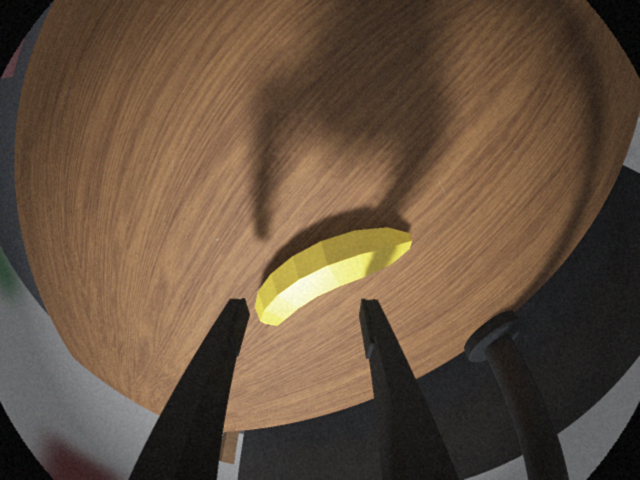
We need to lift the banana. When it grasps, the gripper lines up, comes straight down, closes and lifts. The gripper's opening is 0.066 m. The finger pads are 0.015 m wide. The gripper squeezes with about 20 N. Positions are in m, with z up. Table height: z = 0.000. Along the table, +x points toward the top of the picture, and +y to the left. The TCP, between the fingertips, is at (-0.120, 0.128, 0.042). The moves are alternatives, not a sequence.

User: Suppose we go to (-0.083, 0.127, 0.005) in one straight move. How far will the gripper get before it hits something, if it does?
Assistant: About 0.019 m

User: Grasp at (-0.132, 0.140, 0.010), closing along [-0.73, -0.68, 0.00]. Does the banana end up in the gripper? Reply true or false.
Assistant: true

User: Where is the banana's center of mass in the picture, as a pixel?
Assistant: (314, 277)

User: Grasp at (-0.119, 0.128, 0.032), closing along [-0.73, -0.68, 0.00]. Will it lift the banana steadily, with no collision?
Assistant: No.

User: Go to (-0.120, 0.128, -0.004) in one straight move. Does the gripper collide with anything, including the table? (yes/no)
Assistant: yes

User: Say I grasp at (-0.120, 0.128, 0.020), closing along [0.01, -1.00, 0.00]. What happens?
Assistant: A finger hits the banana on the way in.

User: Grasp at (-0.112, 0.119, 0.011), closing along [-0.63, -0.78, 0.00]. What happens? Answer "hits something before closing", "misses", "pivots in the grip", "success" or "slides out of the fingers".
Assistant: success
